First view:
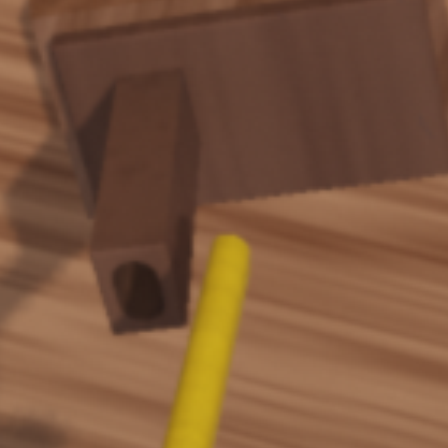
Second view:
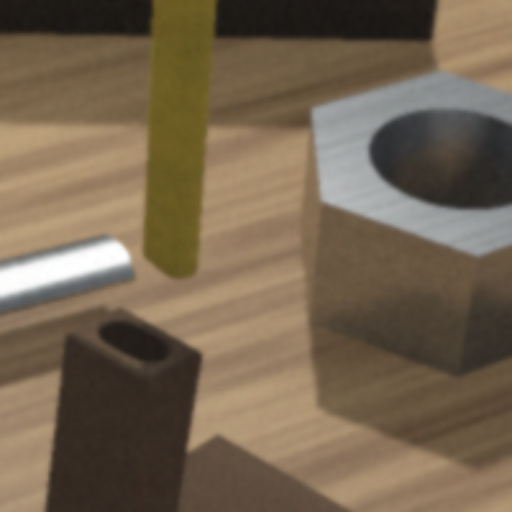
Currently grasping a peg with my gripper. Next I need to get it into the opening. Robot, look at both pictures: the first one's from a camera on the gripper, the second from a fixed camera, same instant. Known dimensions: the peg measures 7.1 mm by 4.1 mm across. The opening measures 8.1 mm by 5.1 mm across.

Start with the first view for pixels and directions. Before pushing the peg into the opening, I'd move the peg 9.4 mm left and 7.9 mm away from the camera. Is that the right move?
Not yet. Tilt the peg's rear end 7° right and 2° towards the camera, pivoting on its tip. Roll it 13° counterclockwise, as seen from its rear end. Then make that move, and push it straight in.
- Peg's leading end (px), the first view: (230, 260)
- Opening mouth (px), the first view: (138, 292)
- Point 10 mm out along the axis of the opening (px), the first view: (130, 360)
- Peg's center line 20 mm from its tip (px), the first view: (197, 406)
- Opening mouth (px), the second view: (135, 340)
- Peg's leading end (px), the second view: (169, 262)
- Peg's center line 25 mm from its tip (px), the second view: (181, 59)
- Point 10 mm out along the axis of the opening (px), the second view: (146, 257)
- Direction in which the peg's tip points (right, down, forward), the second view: [-0.08, 0.77, 0.64]
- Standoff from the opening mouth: 2.7 mm
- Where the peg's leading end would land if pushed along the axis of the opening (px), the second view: (166, 284)
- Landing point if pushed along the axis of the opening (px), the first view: (231, 242)

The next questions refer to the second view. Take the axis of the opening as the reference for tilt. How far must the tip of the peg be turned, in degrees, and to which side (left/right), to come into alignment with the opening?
4 degrees, left

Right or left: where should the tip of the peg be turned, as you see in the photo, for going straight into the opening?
left
